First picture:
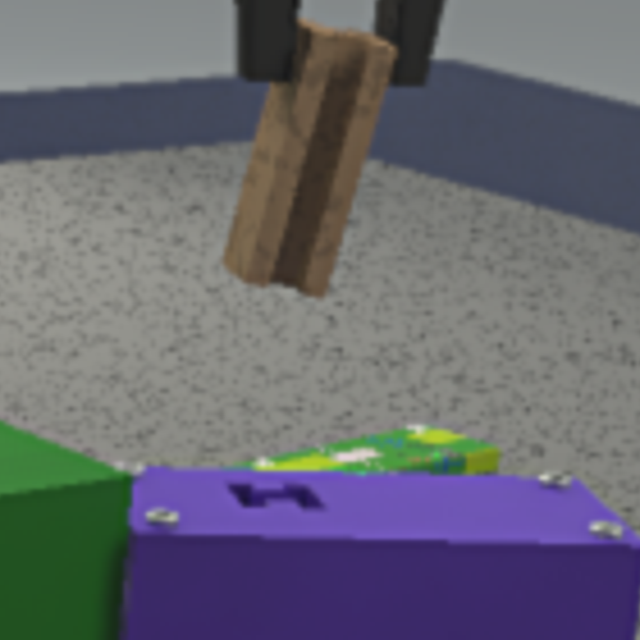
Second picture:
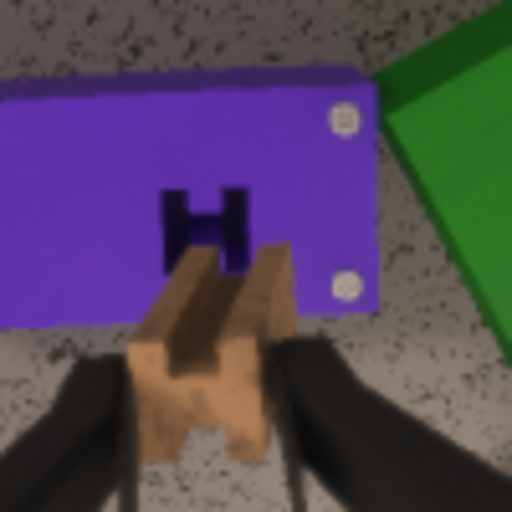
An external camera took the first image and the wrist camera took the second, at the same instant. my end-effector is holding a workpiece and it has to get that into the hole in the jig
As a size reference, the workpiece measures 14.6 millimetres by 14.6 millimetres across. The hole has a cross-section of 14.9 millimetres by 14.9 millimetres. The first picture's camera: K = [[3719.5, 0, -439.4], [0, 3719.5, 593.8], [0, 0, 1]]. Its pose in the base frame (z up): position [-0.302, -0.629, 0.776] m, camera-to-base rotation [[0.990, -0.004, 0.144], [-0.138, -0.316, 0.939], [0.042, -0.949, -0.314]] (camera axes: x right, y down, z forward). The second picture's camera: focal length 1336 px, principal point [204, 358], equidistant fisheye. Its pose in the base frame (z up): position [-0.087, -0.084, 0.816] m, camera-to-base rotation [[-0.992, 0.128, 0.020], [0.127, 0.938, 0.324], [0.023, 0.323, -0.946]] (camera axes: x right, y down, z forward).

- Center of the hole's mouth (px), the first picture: [276, 495]
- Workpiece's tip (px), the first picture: [272, 281]
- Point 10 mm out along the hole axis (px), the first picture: [282, 440]
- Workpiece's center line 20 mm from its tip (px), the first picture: [304, 168]
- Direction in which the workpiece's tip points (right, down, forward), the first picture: [-0.21, 0.93, 0.30]
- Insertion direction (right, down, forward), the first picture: [-0.04, 0.95, 0.31]
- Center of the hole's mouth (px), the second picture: [206, 231]
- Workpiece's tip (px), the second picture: [244, 293]
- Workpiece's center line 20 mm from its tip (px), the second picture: [225, 336]
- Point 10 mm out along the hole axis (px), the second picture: [207, 245]
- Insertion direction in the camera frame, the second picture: [-0.02, -0.32, 0.95]
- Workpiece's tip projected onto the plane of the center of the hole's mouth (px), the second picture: [233, 231]
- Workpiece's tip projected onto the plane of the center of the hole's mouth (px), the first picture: [250, 494]
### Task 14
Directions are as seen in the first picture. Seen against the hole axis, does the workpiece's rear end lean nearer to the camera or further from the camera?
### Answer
Further
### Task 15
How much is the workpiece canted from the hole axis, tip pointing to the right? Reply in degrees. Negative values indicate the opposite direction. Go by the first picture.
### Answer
-10
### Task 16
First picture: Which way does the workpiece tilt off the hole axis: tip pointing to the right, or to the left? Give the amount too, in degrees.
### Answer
10 degrees left
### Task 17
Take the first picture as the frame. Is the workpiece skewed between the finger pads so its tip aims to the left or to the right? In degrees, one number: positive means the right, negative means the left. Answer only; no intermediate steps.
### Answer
-10
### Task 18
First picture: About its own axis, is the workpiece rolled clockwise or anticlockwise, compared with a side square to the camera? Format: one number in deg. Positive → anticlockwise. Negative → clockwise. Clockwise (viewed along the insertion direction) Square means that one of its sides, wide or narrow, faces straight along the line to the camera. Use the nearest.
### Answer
19
